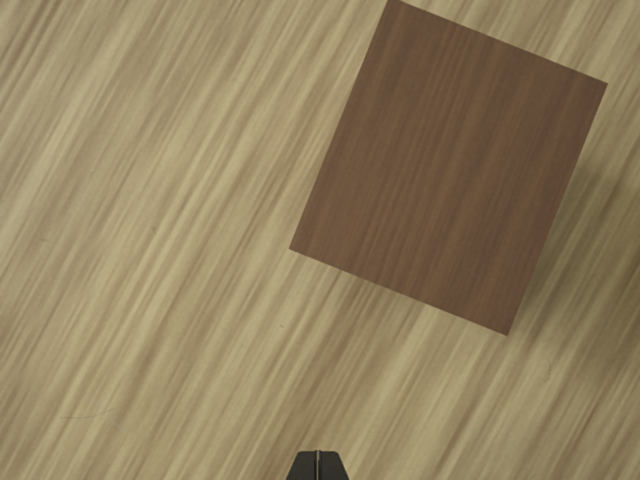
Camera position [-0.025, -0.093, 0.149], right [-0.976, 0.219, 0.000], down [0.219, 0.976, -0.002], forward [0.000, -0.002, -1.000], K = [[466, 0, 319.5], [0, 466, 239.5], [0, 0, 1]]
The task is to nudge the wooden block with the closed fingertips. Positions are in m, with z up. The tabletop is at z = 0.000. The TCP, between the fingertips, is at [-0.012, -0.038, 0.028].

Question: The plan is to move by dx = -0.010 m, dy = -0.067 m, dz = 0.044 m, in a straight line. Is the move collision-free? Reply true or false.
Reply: true

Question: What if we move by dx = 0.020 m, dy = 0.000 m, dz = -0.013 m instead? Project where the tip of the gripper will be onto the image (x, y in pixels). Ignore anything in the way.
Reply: [249, 451]

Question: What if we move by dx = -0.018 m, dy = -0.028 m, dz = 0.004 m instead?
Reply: [362, 338]
